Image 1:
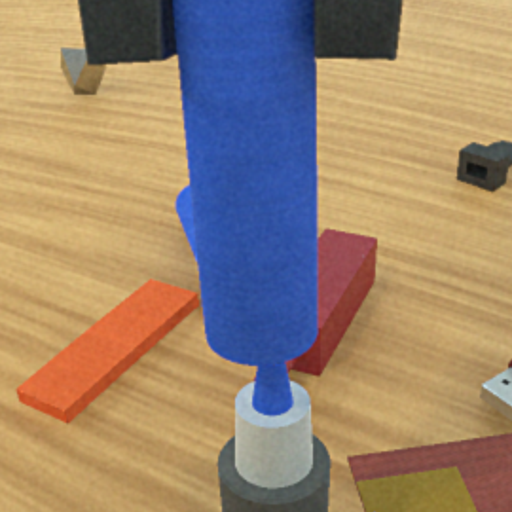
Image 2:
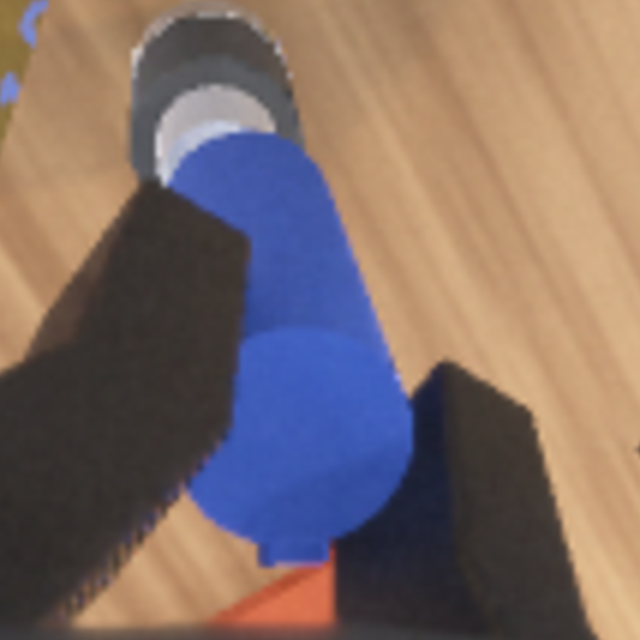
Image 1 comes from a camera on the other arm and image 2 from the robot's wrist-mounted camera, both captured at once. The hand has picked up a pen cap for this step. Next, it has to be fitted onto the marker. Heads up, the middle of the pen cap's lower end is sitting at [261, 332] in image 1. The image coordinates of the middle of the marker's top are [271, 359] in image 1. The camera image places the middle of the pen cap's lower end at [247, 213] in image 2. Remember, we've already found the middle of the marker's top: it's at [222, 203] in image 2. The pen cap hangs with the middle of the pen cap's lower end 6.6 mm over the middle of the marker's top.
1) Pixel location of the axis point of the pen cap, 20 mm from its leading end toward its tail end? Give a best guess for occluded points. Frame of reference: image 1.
[255, 211]

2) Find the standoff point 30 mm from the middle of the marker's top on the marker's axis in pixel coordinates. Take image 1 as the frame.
[267, 181]

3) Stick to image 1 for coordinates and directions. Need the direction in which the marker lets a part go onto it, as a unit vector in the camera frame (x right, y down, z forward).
[0.02, 0.74, 0.67]

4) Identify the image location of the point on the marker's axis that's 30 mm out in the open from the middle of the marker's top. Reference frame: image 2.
[233, 310]

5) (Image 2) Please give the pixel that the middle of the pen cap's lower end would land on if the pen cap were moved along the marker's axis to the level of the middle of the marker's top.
[244, 192]

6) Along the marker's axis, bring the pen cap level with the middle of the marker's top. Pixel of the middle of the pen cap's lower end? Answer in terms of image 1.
[262, 367]

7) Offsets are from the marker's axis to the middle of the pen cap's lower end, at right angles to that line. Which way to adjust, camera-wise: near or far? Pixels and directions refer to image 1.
Far.

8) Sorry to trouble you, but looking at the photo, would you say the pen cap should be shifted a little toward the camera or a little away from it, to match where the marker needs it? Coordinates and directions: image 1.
away

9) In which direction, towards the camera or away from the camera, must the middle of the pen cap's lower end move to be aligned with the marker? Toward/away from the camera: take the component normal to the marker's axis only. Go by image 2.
away

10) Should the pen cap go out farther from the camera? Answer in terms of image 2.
Yes

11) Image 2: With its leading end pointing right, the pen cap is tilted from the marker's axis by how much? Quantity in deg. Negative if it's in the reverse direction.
-1
